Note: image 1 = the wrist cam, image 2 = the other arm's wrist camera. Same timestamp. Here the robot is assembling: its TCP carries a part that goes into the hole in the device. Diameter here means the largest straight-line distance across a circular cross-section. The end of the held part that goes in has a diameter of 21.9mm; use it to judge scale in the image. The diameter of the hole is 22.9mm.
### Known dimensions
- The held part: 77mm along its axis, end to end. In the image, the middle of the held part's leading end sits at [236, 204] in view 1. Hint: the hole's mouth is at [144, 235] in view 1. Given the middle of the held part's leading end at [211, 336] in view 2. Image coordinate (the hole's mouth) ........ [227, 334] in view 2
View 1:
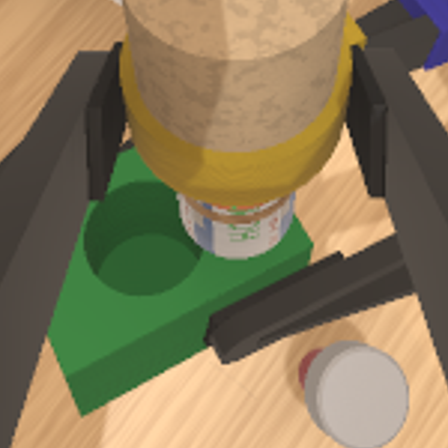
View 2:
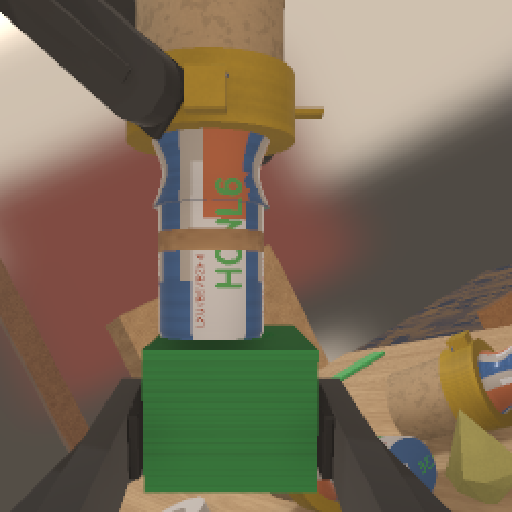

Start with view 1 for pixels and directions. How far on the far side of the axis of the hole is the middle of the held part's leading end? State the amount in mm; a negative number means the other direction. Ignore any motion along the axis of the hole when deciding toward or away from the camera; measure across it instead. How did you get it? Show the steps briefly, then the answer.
View 1: tip at [236, 204], hole at [144, 235]
View 2: tip at [211, 336], hole at [227, 334]
Let g be the gap along the axis, d the offset away from view 1's camera, and s the offset to the right in view 1
s ≈ 17.6 mm
In view 1 it looks 3.2 mm out along the axis: 0.39 g + 0.91 d - 0.11 s = 3.2
In view 2 it looks -0.4 mm out along the axis: 0.99 g - 0.05 d - 0.1 s = -0.4
Solving: g = 1.6 mm, d = 4.9 mm
Final answer: 4.9
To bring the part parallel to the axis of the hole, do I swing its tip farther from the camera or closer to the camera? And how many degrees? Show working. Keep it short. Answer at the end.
If it were straight, the part would be seen about 24° from end-on
It's seen about 23° from end-on
Its tail end leans 24 - 23 = 1° closer to the camera, so its tip points farther from the camera
Final answer: closer, 1°
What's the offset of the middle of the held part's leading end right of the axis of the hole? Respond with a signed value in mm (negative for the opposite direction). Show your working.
Tip at [236, 204], hole at [144, 235]
Gap along the axis ≈ 1.6 mm
Pushed straight in, it lands at [236, 208]
Its miss has a component of 92.6 px right
Scale that way ≈ 5.25 px/mm
Offset = 92.6 / 5.25 = 17.6 mm
Final answer: 17.6
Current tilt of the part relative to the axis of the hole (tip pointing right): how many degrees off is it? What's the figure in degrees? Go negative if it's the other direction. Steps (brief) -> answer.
Tip at [236, 204]
50 mm back along its center line: [235, 68]
If it were straight, that would be at [247, 62]
The difference has a component of 12.4 px left
At about 6.68 px/mm, that's 12.4 / 6.68 = 1.9 mm
Its tail end leans asin(1.9 / 50) = 2° that way, so its tip points right
Final answer: 2
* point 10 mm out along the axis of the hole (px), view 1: [141, 213]
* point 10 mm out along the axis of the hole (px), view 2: [227, 291]
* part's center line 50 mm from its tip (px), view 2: [210, 91]
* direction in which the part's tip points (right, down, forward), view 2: [0.00, 1.00, 0.06]
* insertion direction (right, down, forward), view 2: [0.00, 1.00, 0.10]
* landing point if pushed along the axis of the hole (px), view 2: [211, 343]
